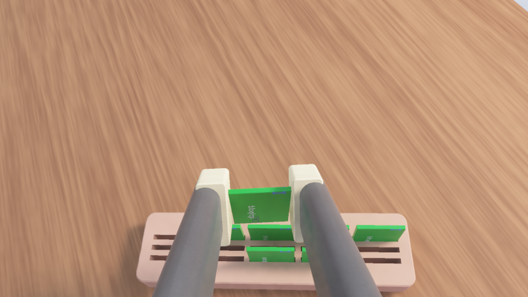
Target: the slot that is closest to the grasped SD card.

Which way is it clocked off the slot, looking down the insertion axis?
Counterclockwise

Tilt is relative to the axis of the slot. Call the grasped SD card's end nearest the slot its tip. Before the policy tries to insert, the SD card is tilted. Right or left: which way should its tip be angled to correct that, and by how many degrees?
Right, 4 degrees

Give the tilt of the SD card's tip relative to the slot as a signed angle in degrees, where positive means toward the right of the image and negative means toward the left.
-4°

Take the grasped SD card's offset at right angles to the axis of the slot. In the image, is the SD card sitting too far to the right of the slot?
No
